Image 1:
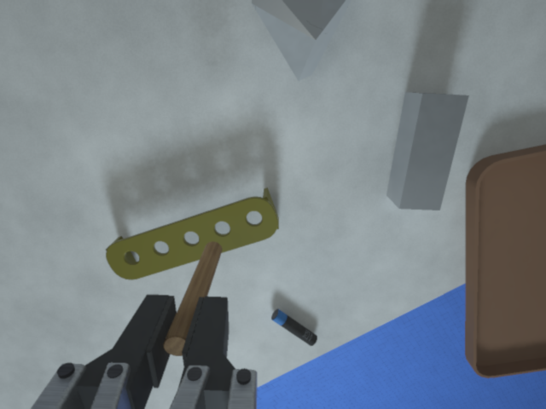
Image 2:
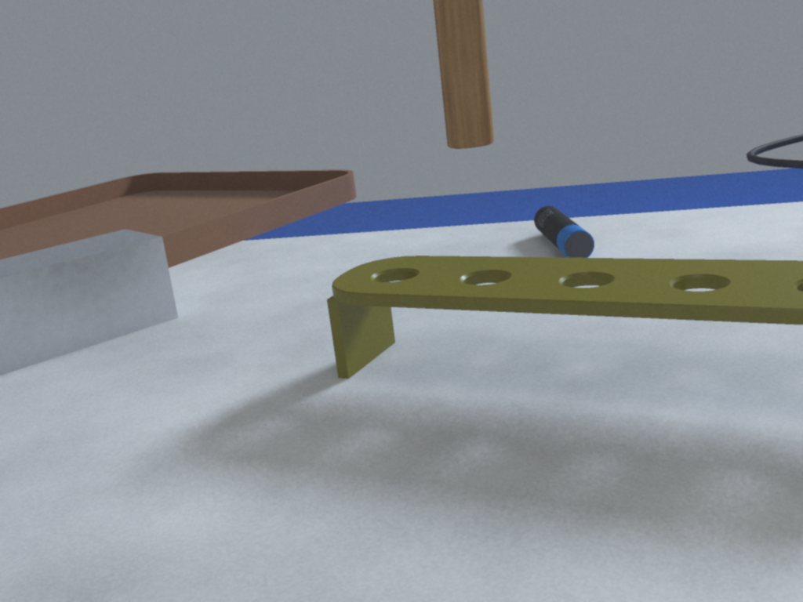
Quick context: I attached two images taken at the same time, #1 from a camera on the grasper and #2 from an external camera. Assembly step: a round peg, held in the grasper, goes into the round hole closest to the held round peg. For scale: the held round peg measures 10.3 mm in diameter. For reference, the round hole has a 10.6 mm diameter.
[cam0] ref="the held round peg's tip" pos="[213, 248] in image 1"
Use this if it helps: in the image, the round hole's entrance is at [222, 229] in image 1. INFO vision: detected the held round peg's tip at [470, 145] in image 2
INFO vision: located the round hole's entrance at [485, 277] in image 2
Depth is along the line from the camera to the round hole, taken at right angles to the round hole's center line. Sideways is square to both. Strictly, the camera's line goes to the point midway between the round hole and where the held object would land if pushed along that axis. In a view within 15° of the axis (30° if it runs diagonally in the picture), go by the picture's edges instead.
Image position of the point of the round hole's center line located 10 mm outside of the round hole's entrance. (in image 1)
[219, 235]

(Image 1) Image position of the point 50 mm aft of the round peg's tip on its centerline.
[193, 301]

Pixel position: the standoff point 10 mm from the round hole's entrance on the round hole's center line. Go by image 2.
[481, 234]

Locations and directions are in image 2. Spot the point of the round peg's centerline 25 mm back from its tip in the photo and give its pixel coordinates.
[460, 26]

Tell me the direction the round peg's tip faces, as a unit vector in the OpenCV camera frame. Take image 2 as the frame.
[0.11, 0.95, 0.29]

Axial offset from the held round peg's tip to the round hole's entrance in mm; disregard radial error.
30.4 mm

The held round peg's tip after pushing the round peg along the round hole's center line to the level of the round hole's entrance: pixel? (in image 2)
[483, 278]

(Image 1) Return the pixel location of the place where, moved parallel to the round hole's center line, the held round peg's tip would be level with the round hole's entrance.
[221, 227]

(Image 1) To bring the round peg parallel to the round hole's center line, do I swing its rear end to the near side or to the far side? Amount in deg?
0°

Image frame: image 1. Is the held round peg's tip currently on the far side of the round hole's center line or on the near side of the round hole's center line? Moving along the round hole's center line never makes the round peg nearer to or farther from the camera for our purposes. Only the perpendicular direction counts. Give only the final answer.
near side

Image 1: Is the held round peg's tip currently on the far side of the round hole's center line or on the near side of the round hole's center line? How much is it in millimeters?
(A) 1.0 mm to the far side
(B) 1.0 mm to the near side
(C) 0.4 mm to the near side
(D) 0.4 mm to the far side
B

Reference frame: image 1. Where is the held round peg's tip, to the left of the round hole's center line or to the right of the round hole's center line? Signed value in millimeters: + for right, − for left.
-0.6
